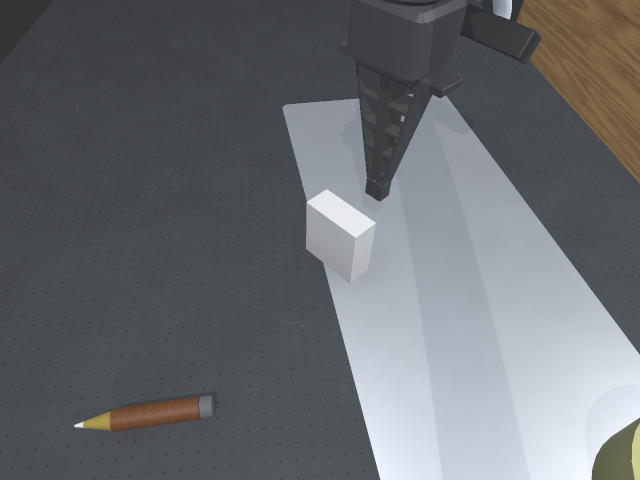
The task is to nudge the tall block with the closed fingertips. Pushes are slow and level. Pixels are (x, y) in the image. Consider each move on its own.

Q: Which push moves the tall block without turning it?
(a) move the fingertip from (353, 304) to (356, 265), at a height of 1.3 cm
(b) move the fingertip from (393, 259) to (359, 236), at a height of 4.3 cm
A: (b)
